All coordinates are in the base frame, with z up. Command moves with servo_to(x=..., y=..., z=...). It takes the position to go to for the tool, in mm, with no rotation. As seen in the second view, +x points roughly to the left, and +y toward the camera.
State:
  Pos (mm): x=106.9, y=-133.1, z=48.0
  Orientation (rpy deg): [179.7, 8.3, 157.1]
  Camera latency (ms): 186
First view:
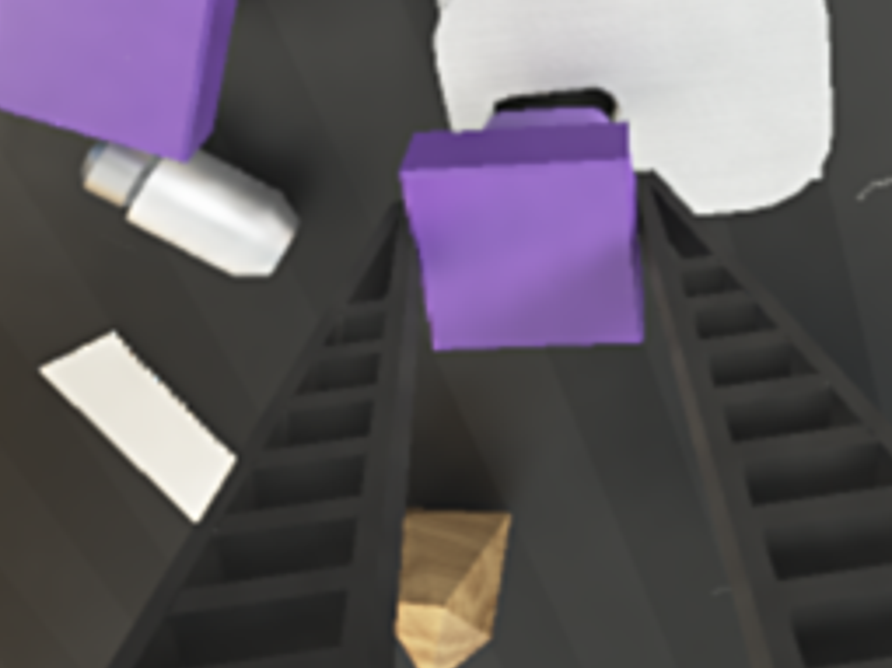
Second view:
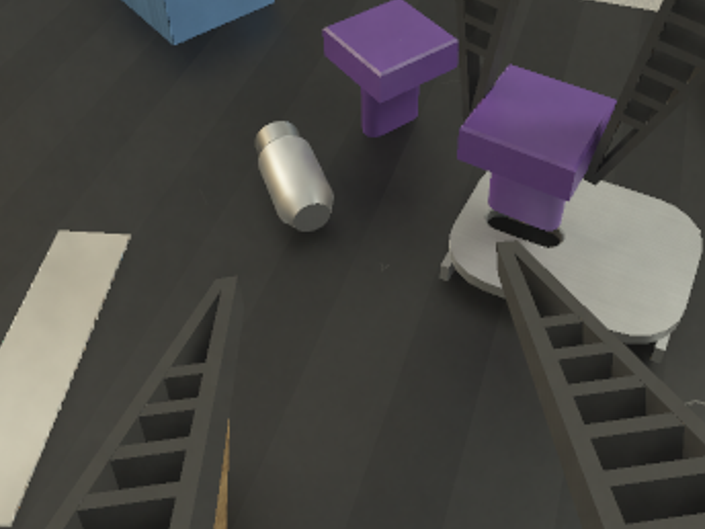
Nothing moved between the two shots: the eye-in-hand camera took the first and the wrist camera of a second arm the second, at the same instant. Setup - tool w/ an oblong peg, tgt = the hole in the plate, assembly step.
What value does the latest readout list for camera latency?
186 ms

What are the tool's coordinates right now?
x=106.9, y=-133.1, z=48.0

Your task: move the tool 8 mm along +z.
servo_to(x=106.9, y=-133.1, z=56.0)
